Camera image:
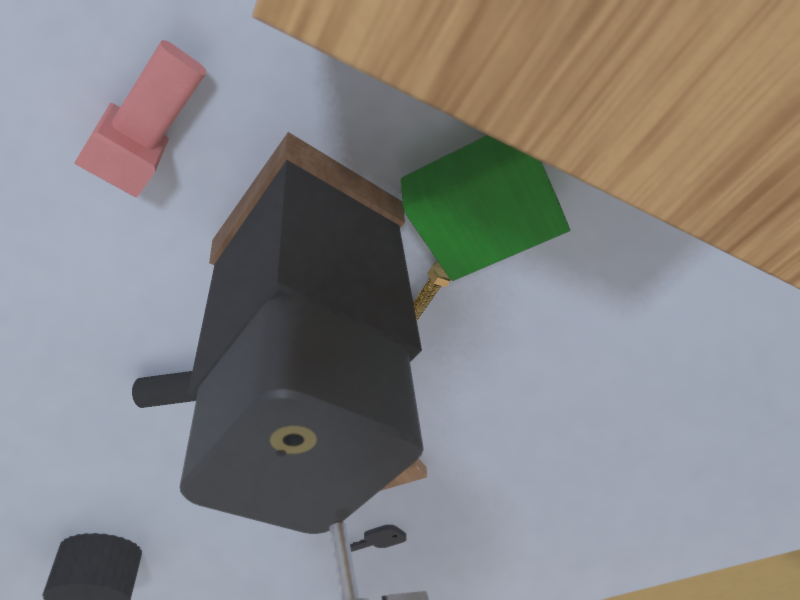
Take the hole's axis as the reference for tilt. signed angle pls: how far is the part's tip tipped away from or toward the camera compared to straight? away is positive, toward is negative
-8°
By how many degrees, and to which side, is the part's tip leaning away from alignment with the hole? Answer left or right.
8 degrees, left
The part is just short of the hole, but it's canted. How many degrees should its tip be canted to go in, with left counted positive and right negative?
-8°
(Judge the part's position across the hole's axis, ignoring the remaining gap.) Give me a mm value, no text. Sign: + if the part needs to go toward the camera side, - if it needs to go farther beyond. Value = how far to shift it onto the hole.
22.2
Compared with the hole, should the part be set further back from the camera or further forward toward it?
Further forward
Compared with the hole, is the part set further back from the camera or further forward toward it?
Further back
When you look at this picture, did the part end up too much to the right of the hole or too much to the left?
right
